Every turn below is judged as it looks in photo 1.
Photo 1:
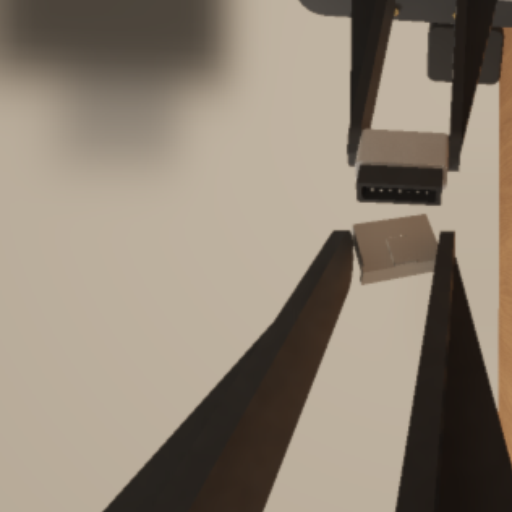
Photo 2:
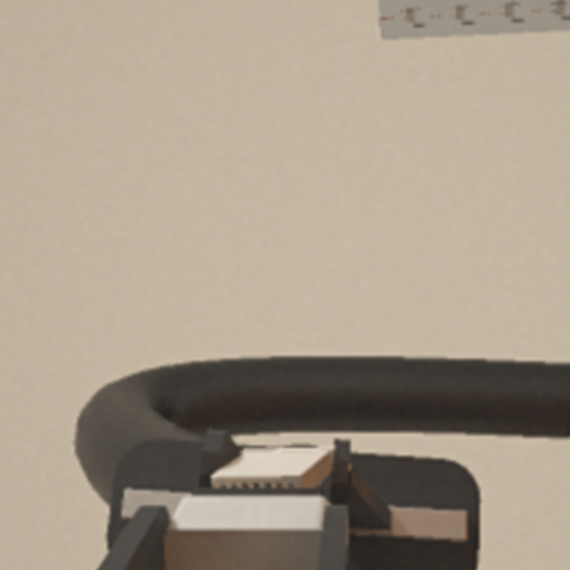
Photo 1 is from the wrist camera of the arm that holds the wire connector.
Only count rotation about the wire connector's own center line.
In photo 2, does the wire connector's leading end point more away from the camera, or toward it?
Toward
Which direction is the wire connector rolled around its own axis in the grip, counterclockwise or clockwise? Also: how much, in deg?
14° clockwise
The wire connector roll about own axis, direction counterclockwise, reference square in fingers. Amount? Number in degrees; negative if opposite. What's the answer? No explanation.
-14
